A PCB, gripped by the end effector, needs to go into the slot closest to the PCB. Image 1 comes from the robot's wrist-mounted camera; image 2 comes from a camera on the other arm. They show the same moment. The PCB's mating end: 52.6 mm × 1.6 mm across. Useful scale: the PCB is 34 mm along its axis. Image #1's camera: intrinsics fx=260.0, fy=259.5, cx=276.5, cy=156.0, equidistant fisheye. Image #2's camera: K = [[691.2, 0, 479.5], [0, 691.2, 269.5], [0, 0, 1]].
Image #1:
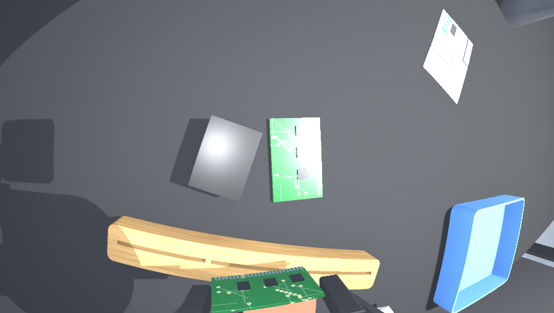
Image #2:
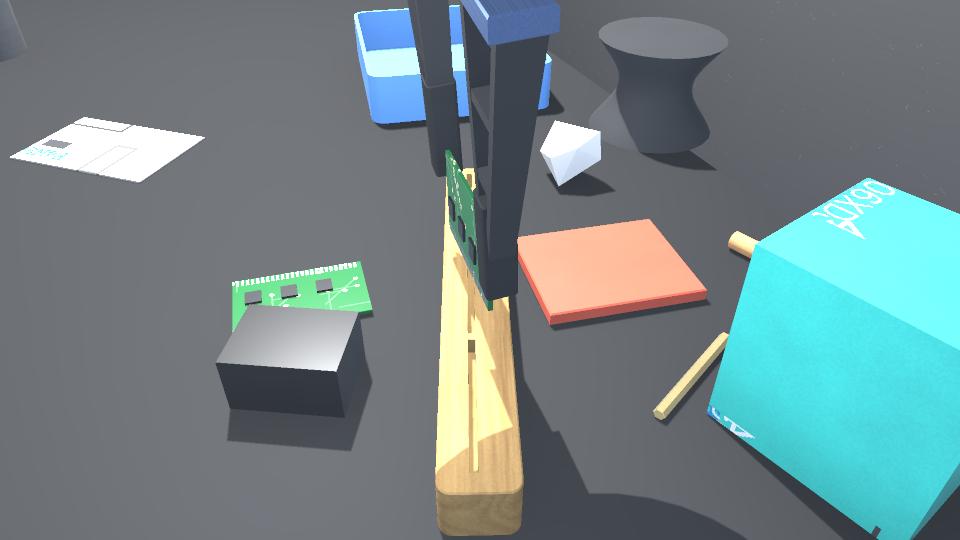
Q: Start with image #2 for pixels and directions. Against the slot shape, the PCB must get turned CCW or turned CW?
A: CW

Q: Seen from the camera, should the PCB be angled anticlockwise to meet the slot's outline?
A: No
